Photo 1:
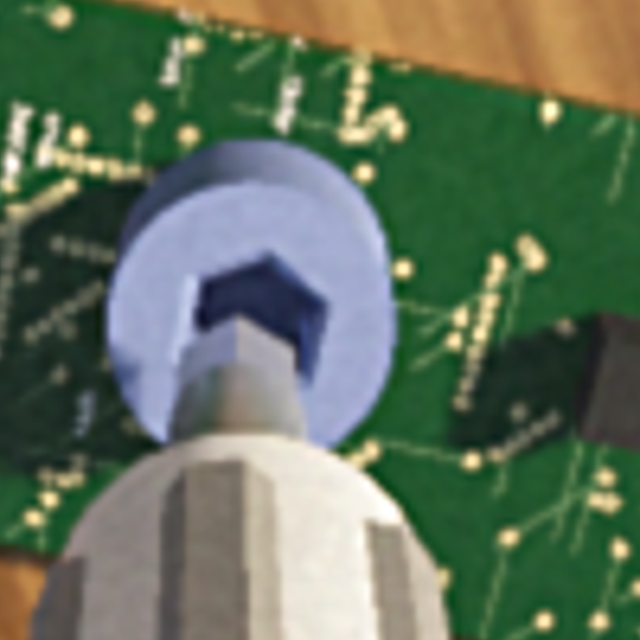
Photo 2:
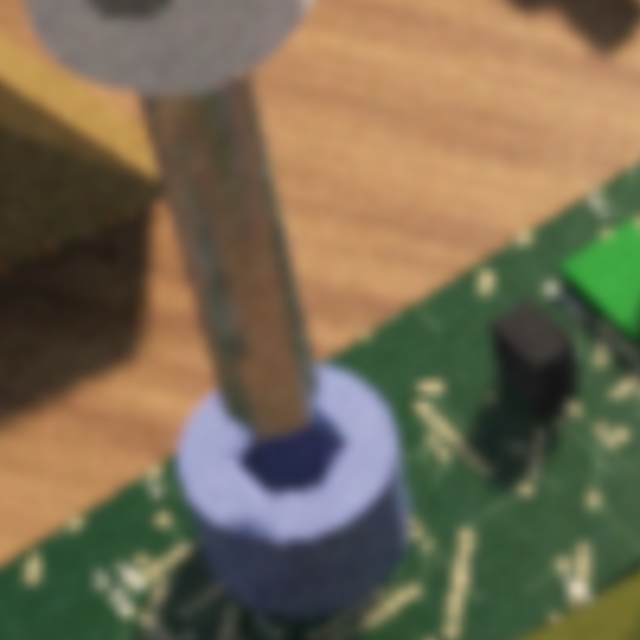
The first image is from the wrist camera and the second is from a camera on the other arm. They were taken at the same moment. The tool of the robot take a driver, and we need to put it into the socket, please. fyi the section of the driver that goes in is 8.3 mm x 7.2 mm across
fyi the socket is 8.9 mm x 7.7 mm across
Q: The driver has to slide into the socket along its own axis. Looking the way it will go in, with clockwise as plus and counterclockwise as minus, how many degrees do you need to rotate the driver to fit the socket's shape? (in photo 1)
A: +11°
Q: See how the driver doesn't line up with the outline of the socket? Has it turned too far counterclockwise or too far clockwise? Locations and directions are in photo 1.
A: counterclockwise
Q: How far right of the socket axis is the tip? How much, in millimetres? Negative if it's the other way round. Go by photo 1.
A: -0.9
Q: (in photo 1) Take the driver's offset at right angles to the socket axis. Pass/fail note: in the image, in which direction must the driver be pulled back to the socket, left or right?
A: Right
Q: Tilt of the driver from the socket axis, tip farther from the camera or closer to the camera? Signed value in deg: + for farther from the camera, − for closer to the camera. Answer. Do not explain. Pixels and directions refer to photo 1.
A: +1
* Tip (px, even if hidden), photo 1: (235, 380)
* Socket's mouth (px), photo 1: (250, 331)
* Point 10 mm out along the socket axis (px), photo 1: (250, 379)
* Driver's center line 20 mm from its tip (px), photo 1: (237, 485)
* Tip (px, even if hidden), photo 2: (273, 404)
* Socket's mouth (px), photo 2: (287, 450)
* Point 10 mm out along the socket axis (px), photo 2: (267, 370)
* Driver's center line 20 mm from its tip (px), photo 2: (229, 223)
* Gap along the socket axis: 7.4 mm
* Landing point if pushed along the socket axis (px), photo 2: (287, 462)
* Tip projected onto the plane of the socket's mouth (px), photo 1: (236, 345)
